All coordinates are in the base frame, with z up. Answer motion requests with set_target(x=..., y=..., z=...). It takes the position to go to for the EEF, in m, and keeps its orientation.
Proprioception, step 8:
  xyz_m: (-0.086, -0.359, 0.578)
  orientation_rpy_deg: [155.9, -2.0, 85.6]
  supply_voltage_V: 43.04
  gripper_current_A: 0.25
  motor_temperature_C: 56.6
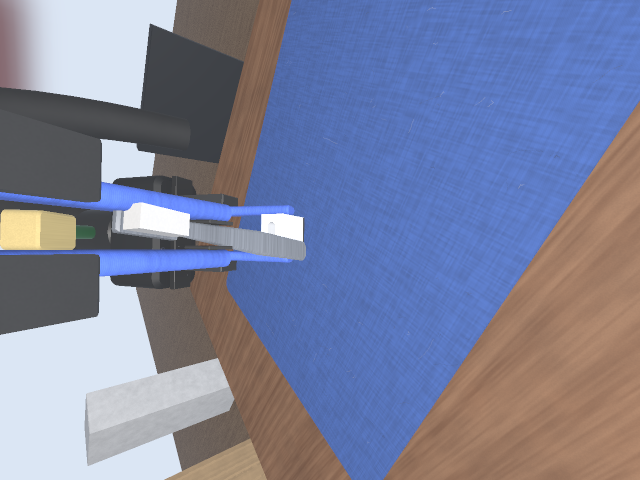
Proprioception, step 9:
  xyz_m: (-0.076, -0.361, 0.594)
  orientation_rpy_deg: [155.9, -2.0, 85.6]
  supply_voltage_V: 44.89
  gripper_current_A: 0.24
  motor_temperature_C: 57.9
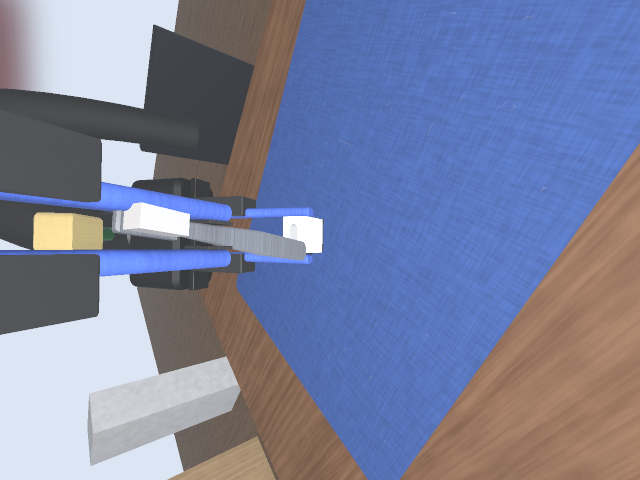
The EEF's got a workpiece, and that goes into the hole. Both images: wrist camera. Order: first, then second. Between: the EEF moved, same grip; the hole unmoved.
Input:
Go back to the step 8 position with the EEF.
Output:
set_target(x=-0.086, y=-0.359, z=0.578)
